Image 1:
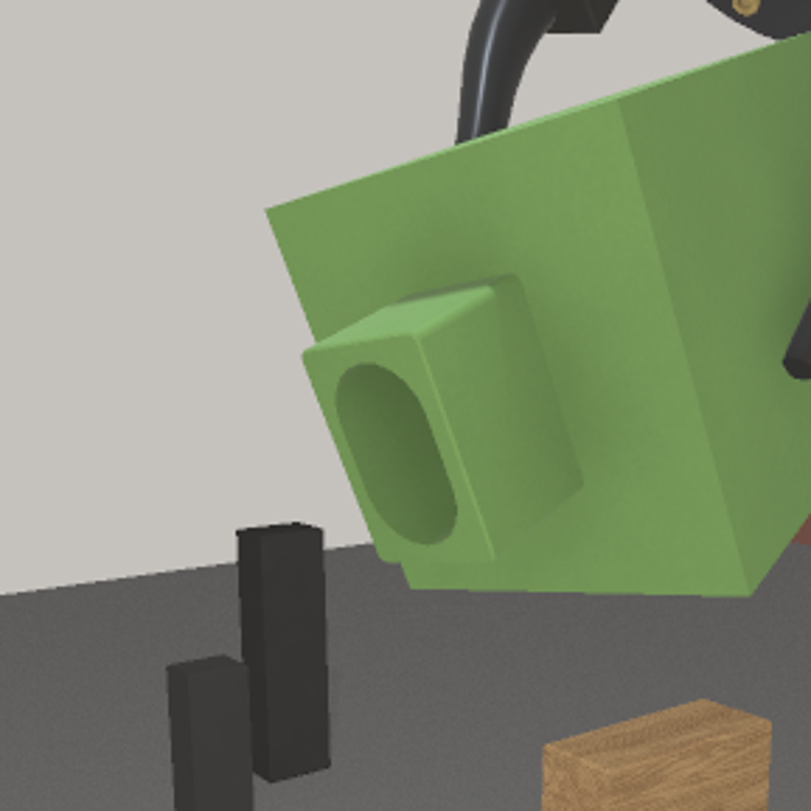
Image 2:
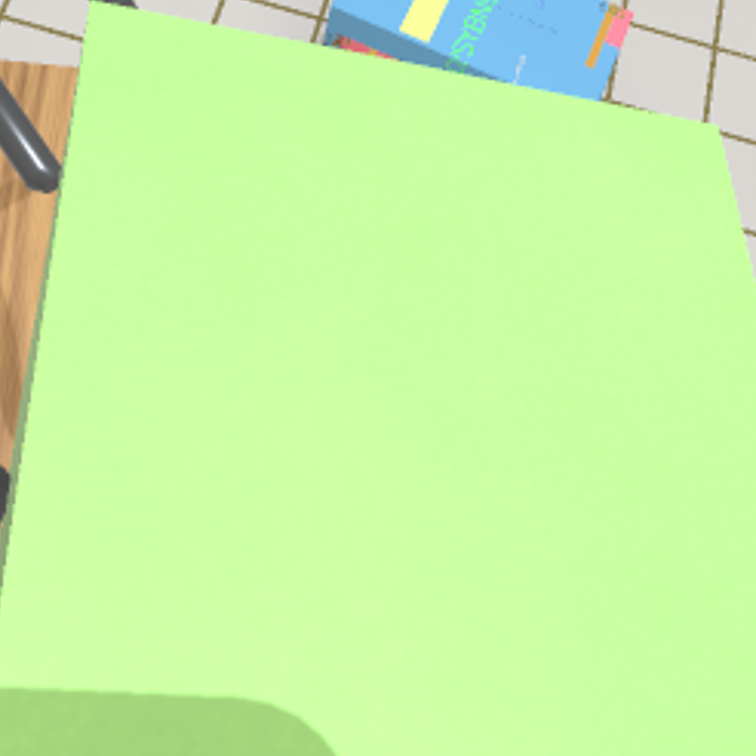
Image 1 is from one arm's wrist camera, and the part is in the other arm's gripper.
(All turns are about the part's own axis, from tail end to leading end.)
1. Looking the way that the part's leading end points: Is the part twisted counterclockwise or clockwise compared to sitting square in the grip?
Clockwise

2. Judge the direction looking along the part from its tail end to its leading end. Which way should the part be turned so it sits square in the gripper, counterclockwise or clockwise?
Counterclockwise

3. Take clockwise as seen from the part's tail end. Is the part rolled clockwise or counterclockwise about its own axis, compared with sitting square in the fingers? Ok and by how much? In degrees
Clockwise, 15.4°

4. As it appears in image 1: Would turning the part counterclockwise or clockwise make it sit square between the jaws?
Clockwise
